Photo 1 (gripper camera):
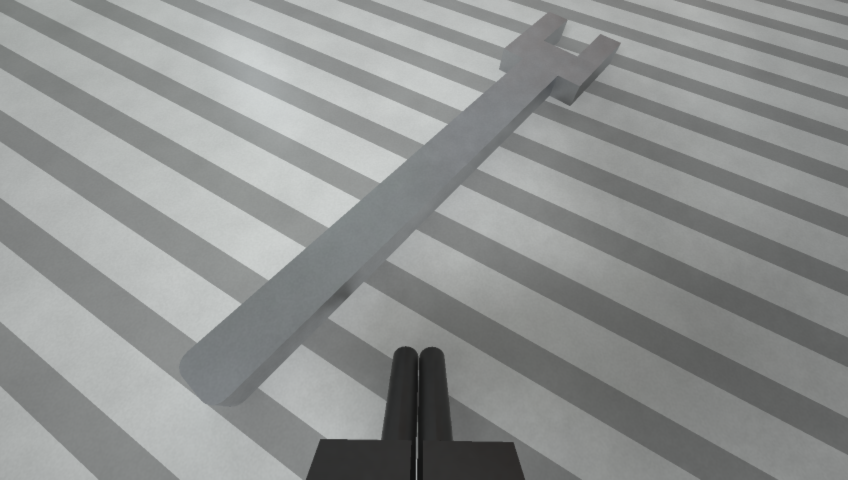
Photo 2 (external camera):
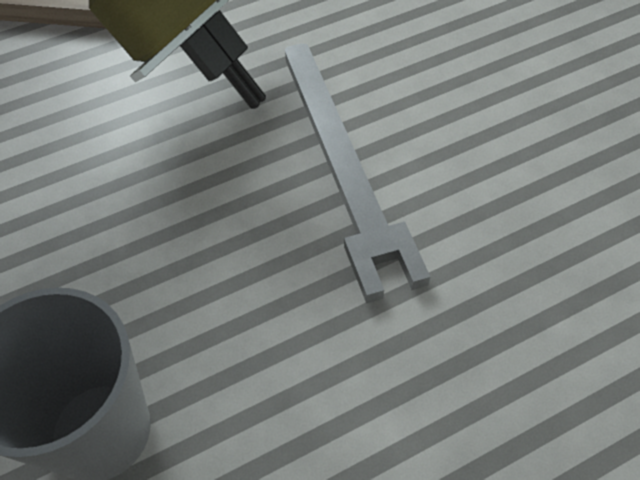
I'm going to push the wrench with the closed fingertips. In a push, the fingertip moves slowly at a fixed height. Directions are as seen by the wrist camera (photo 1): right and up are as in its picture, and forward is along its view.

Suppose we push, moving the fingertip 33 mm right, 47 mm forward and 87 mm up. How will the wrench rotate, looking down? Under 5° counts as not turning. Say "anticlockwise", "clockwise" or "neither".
neither

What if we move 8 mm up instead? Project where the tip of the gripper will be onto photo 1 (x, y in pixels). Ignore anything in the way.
(418, 330)
